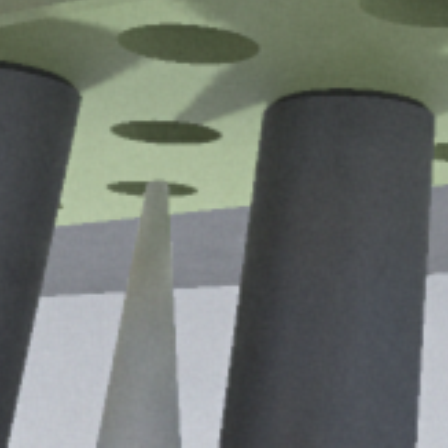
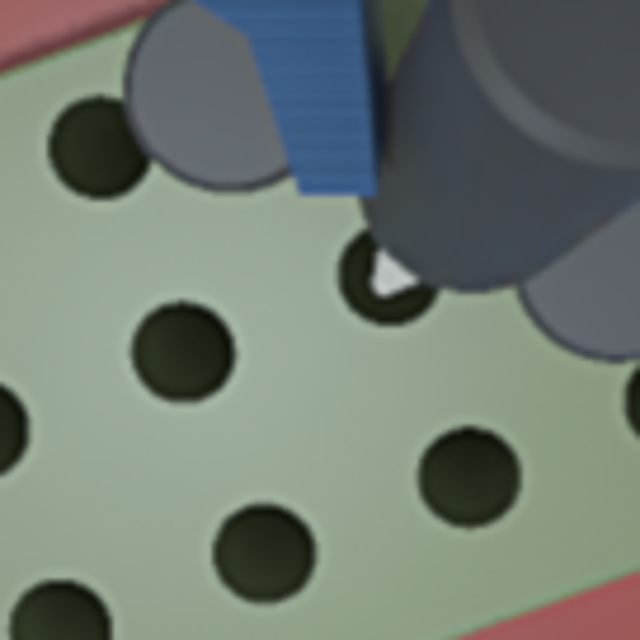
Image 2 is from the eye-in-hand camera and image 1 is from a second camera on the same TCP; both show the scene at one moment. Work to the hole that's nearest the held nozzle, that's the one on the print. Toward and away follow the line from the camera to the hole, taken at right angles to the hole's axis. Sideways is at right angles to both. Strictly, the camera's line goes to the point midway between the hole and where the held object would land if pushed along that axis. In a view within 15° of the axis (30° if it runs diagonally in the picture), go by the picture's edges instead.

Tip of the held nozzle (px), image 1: [157, 185]
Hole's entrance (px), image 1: [166, 133]
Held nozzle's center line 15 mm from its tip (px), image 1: [147, 315]
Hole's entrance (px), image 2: [389, 275]
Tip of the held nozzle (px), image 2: [384, 283]
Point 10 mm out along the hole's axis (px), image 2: [380, 291]
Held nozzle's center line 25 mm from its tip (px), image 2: [420, 240]
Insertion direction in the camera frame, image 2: [0.00, -0.06, 1.00]
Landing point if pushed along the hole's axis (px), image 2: [389, 273]
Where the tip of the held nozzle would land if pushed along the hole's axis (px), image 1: [166, 132]
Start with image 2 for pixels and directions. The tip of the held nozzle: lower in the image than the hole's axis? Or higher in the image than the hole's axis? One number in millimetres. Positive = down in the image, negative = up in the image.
-0.1
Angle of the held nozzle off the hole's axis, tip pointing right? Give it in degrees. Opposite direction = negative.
-13
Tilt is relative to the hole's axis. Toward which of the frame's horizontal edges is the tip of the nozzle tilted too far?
Toward the bottom edge
